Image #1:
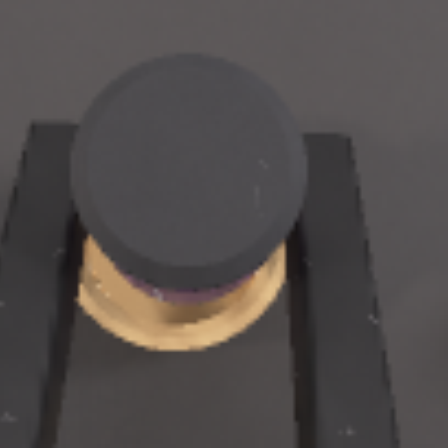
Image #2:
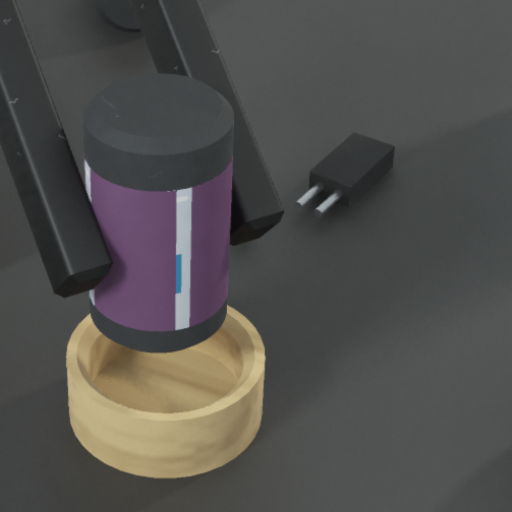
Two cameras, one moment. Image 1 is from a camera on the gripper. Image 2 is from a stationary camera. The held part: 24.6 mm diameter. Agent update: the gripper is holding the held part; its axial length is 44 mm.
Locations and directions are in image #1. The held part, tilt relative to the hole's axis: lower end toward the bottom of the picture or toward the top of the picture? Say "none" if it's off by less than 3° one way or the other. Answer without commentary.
none
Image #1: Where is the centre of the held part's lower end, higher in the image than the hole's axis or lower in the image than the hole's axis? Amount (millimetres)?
0.5 mm higher
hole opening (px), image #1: [174, 231]
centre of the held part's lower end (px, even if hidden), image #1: [187, 220]
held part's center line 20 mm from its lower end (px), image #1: [187, 199]
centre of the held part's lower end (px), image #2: [158, 315]
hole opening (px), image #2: [165, 352]
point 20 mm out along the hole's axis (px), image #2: [165, 265]
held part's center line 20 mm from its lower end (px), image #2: [158, 225]
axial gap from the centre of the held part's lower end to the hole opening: 9.7 mm
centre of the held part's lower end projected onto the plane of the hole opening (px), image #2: [158, 356]
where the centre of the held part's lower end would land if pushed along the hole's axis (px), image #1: [186, 228]
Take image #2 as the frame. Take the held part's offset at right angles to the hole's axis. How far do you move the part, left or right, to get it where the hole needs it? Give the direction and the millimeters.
1.3 mm right
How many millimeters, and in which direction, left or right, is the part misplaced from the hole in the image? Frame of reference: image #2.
1.3 mm, left
